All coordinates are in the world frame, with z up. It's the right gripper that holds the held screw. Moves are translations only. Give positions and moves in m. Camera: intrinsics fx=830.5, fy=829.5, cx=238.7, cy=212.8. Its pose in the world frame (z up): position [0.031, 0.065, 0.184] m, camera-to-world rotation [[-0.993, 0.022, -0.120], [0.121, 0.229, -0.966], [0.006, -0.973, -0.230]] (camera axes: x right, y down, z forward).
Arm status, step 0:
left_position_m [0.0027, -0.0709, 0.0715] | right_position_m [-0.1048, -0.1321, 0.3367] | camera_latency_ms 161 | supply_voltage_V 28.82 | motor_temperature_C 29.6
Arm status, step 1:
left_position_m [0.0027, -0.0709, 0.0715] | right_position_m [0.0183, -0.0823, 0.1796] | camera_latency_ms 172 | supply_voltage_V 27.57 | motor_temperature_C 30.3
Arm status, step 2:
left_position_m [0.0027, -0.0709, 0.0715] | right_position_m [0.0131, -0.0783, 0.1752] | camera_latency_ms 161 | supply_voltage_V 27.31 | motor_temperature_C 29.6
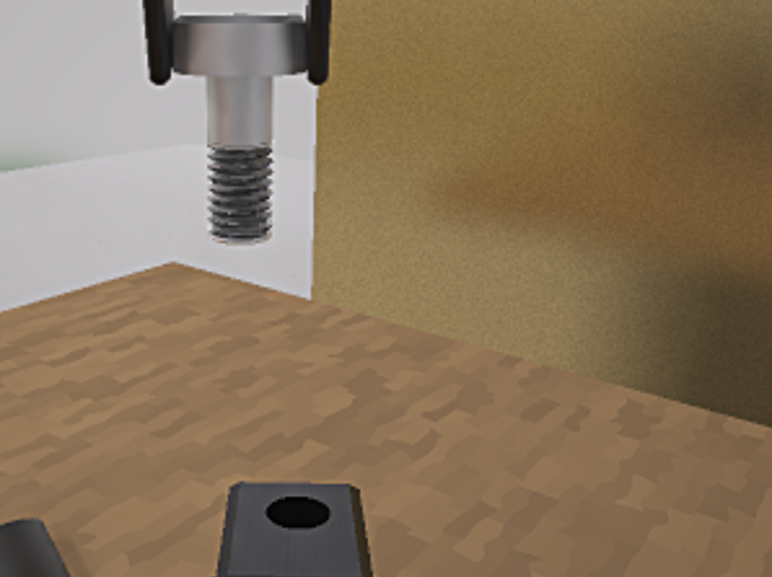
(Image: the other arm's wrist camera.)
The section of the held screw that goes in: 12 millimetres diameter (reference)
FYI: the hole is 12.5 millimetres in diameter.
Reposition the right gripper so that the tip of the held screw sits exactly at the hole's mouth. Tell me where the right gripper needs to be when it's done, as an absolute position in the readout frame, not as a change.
[0.0019, -0.0748, 0.1207]
